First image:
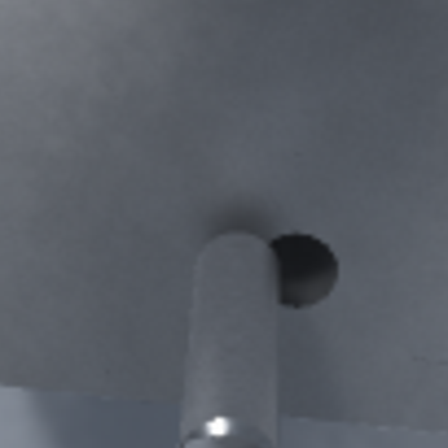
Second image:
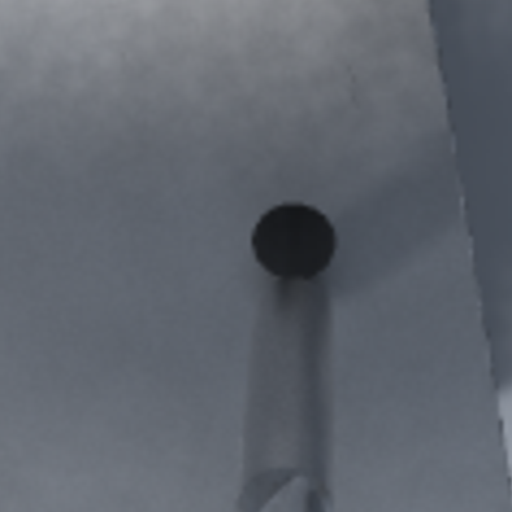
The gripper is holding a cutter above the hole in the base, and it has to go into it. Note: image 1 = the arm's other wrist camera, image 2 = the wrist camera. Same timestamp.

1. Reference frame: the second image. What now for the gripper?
Shift the cutter 7.5 mm toward the viewer. Then slide it straight in.
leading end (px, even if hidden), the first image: [238, 266]
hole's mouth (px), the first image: [296, 271]
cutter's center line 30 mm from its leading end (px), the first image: [231, 387]
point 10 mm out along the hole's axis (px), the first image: [296, 307]
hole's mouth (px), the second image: [294, 242]
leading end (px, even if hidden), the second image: [292, 311]
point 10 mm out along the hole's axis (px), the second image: [292, 277]
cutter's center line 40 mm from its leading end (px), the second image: [286, 482]
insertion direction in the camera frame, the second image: [-0.02, -0.48, 0.88]
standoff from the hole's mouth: 3.8 mm
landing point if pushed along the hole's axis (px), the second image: [293, 297]
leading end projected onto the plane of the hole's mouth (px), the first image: [238, 252]
